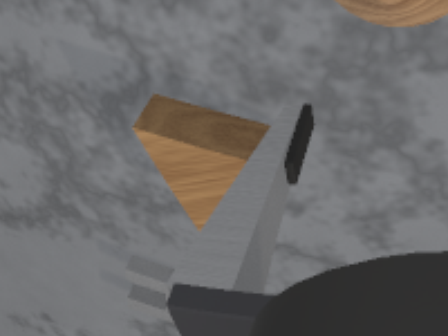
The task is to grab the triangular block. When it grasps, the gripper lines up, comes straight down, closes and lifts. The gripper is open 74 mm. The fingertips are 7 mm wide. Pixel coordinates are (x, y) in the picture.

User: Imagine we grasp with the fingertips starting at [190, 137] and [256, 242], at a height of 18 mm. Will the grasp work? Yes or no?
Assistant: No
